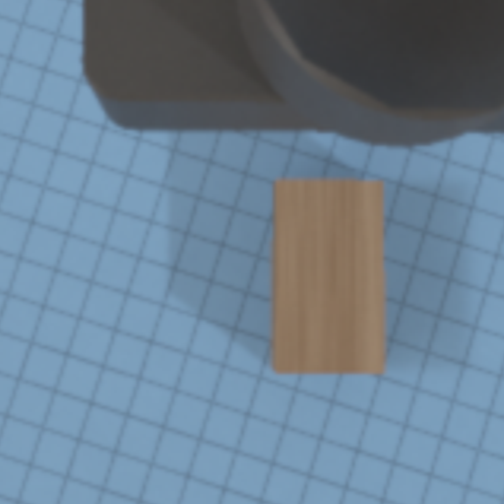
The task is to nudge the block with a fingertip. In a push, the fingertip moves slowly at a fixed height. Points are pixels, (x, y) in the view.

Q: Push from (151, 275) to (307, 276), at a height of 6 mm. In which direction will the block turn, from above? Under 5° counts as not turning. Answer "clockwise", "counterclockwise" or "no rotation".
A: no rotation

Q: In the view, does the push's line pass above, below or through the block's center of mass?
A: Through it

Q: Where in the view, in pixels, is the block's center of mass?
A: (326, 276)
